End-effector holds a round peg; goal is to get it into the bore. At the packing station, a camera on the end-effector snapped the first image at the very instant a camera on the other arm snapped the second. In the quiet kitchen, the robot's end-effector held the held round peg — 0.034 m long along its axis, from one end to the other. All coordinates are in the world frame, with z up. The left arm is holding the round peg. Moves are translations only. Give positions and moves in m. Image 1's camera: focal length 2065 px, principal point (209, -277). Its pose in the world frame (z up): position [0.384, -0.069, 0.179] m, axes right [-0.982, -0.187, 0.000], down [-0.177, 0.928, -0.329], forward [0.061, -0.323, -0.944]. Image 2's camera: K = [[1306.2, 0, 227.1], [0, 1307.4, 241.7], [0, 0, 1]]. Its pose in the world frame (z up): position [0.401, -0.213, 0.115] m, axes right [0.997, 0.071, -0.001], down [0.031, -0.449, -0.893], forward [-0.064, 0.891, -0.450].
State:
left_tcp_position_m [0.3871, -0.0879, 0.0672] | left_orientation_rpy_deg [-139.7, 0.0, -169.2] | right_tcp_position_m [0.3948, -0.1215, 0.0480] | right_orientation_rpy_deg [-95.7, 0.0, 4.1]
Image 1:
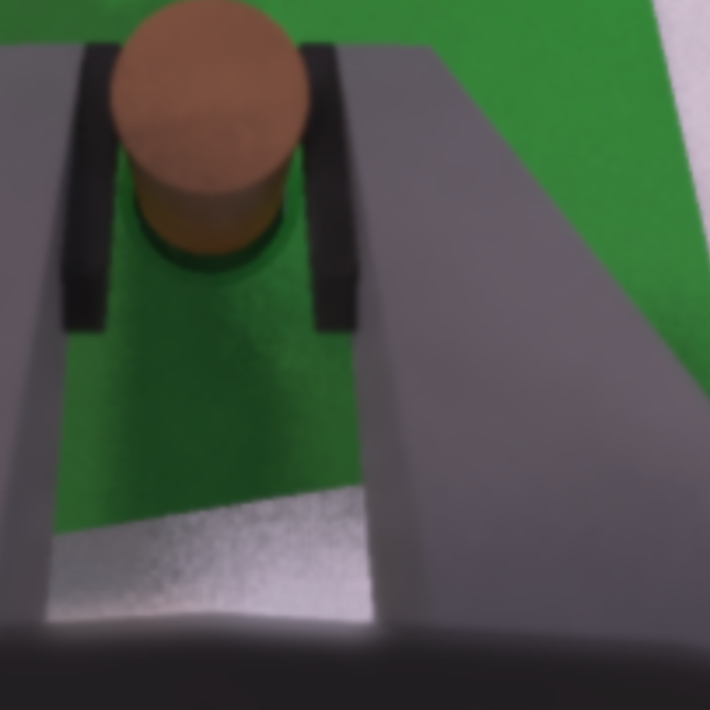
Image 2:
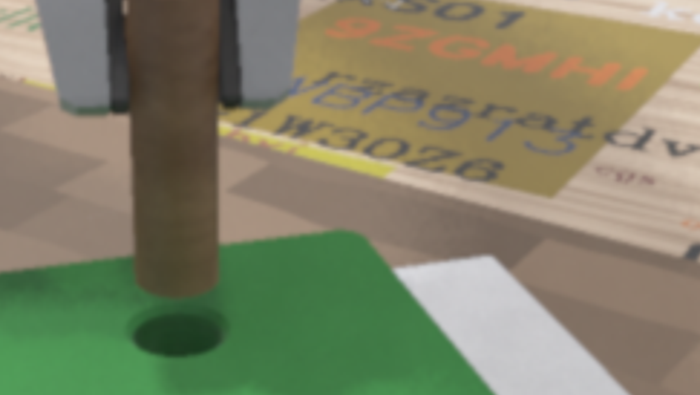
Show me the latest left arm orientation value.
[-139.7, 0.0, -169.2]
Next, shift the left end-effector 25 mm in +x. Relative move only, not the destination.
[0.0250, 0.0000, 0.0000]
